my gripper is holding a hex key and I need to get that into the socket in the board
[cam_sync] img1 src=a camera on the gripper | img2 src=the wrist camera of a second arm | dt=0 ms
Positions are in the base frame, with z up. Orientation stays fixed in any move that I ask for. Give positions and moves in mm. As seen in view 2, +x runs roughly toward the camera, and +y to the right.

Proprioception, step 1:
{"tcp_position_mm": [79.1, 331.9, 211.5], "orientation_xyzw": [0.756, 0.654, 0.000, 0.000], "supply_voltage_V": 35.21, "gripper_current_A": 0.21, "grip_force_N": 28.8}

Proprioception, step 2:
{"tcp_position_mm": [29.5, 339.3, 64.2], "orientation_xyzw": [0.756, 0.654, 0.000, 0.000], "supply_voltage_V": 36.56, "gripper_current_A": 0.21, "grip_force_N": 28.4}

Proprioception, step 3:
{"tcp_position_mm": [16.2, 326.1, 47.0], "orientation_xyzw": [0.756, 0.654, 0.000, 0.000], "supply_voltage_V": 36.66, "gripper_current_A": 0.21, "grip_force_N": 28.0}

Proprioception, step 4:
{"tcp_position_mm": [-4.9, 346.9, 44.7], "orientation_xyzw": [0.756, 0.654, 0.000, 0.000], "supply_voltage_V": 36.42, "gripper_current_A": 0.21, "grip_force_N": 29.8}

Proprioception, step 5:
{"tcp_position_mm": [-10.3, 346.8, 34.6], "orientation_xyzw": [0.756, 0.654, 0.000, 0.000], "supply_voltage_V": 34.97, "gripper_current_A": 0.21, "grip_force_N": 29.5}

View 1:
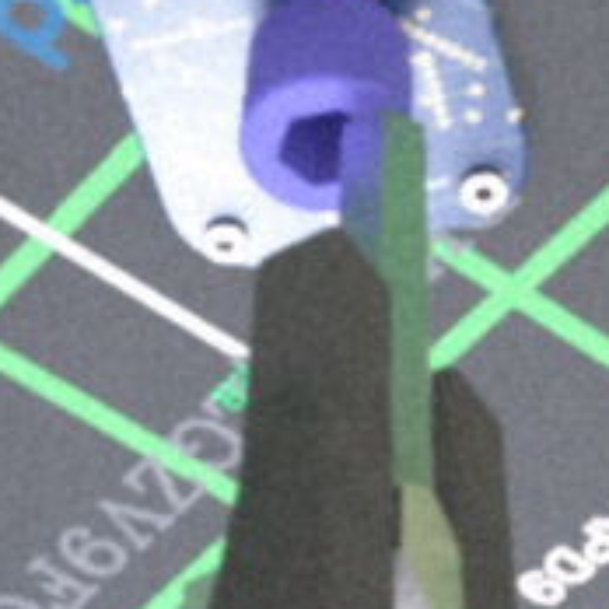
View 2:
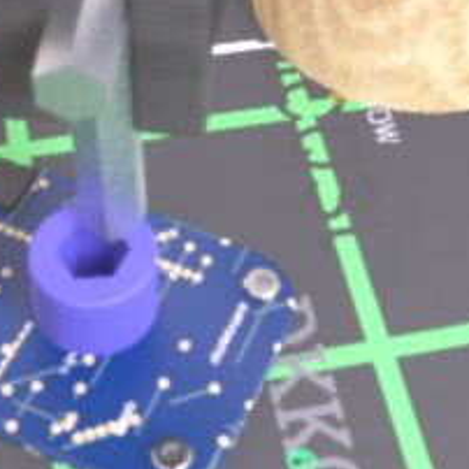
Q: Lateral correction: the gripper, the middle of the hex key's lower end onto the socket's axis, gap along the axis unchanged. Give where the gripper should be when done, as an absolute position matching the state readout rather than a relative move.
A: [-5.6, 344.2, 34.6]
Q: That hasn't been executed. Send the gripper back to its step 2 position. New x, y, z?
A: [29.5, 339.3, 64.2]
